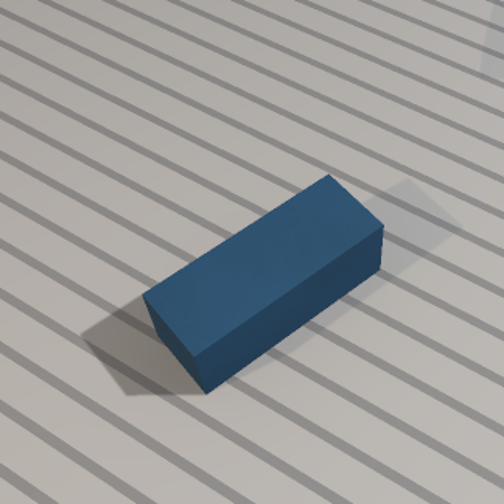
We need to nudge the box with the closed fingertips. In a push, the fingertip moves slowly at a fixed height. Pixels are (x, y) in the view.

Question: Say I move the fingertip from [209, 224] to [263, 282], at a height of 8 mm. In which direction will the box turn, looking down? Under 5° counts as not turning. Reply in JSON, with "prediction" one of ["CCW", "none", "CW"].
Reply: {"prediction": "none"}
